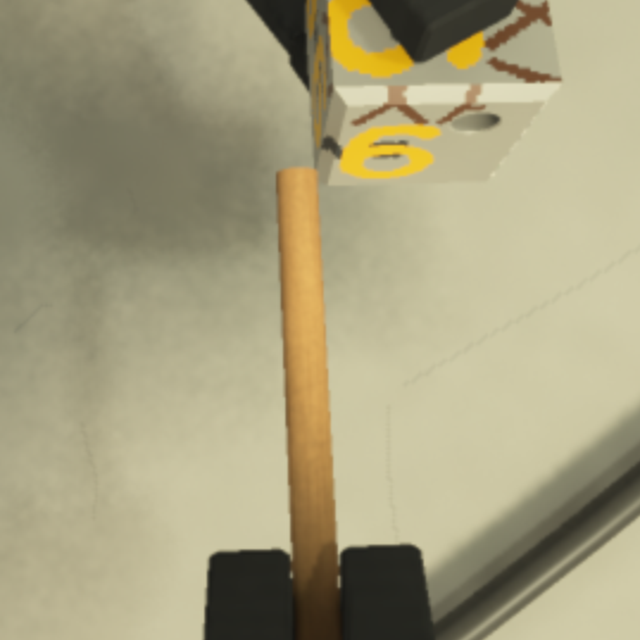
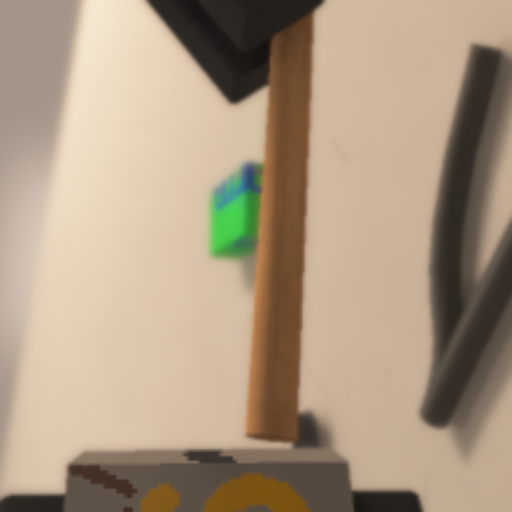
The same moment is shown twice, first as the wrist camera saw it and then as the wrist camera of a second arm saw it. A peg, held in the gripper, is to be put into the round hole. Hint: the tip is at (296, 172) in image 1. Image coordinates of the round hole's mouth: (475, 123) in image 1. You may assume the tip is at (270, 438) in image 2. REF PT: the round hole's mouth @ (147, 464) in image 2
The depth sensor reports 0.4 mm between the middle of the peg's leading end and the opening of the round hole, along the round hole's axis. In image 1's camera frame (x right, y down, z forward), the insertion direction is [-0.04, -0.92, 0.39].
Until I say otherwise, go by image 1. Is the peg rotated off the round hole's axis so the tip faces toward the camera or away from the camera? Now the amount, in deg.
6° toward

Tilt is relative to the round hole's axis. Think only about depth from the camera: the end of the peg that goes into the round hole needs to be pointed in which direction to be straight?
Away from the camera

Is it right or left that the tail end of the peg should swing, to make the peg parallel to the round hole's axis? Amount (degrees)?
1° right

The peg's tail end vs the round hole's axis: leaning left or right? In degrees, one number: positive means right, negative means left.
-1

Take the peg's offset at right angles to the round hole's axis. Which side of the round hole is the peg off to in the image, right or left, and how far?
Left, 19.6 mm

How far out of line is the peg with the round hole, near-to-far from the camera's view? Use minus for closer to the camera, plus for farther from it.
+8.9 mm

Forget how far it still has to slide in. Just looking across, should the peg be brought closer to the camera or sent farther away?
closer
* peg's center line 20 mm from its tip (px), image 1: (304, 353)
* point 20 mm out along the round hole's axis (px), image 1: (502, 319)
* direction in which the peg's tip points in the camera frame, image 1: [-0.04, -0.96, 0.28]
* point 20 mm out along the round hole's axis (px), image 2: (149, 282)
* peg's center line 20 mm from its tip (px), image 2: (282, 227)
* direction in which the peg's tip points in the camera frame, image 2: [-0.11, 0.88, -0.47]
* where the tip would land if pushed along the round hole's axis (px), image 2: (271, 442)
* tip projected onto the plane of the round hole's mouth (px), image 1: (296, 169)

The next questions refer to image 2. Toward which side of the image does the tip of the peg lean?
Left

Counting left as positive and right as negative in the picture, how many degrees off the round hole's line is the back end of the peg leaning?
-7°
